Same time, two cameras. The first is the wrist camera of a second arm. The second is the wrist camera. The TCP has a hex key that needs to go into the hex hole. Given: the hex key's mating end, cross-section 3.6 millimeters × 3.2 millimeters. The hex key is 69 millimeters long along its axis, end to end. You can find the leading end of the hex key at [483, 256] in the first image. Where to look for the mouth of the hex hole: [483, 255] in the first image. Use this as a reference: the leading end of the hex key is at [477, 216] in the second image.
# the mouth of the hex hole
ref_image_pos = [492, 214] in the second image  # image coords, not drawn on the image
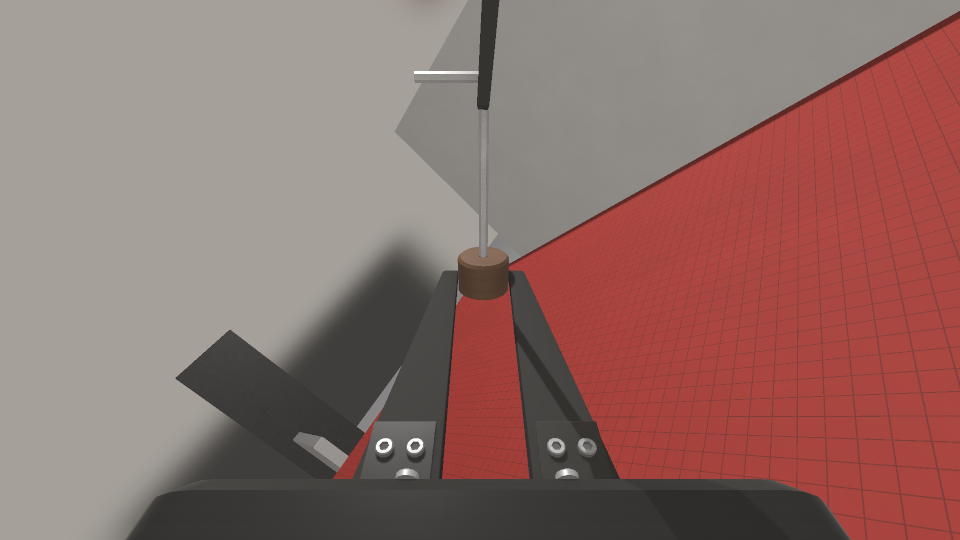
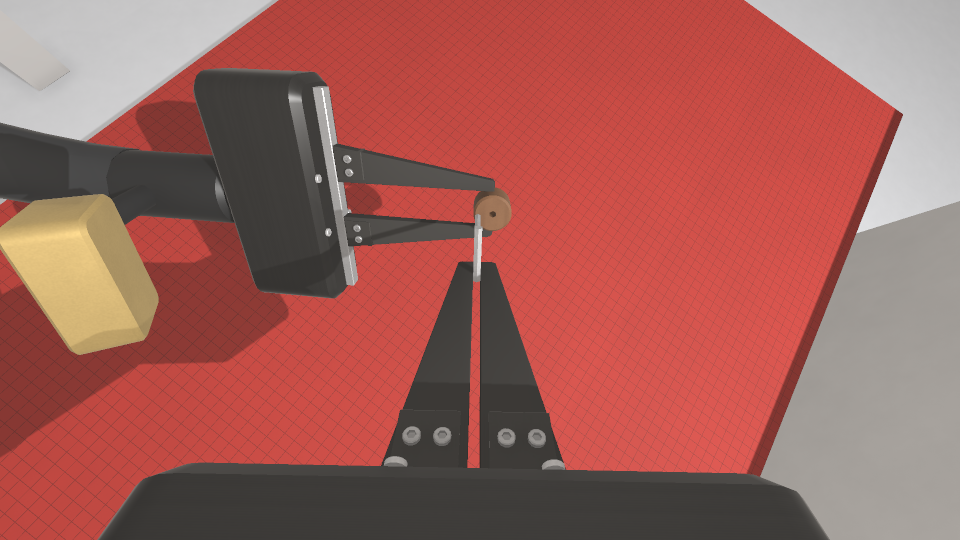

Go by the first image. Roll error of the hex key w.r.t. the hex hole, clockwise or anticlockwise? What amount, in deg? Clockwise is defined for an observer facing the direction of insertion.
Unclear from this view: probably between 18.0° clockwise and 20.0° anticlockwise. I'd look again from closer, or from another side.
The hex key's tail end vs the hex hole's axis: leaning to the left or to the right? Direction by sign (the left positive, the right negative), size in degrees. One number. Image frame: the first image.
0.0
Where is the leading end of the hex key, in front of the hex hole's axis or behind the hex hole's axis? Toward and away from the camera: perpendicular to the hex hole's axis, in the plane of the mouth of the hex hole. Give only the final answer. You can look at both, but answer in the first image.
In front
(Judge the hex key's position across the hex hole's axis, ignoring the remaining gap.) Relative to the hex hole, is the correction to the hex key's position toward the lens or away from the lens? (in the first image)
Away from the lens
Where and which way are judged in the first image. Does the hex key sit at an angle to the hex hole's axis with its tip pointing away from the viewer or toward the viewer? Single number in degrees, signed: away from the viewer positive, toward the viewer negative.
0.1
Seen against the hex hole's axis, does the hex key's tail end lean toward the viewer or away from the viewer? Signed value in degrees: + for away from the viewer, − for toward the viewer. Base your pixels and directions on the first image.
-0.1
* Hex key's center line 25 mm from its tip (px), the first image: [483, 197]
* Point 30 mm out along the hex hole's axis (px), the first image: [483, 189]
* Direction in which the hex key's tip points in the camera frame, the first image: [0.00, 0.89, 0.46]
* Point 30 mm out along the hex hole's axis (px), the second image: [494, 236]
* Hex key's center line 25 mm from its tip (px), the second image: [477, 235]
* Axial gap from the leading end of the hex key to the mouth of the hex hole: 4 mm
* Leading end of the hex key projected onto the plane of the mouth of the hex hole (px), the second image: [477, 213]
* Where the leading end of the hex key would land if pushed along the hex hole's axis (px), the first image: [483, 264]
